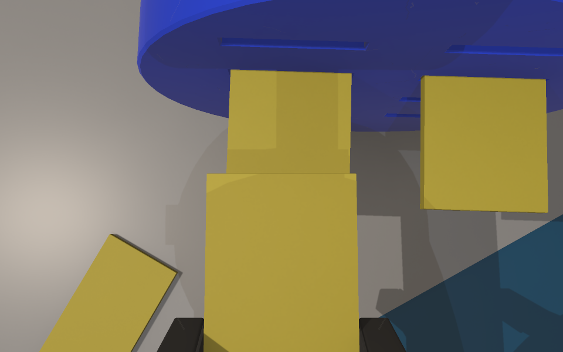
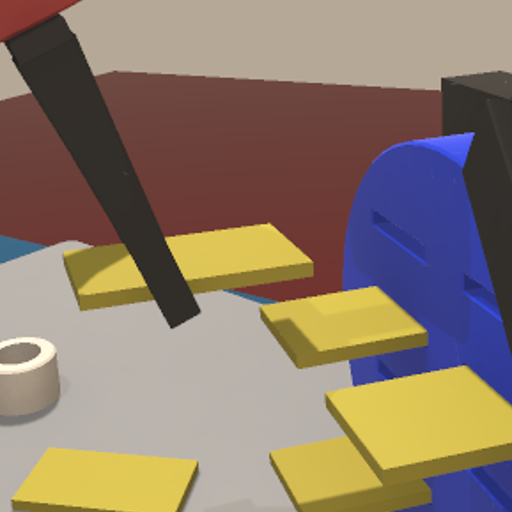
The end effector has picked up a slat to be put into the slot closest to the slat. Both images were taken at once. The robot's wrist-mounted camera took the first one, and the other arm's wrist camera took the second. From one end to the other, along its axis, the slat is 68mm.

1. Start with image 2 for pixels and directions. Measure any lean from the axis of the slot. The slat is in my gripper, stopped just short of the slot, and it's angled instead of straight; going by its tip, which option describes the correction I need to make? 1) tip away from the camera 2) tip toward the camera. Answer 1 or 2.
2

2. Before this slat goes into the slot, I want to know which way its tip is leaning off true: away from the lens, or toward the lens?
Away from the lens

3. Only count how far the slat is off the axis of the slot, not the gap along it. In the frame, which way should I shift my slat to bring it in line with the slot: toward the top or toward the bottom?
bottom

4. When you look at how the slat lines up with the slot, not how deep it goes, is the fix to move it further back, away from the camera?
No

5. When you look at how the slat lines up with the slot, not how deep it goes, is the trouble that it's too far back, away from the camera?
Yes
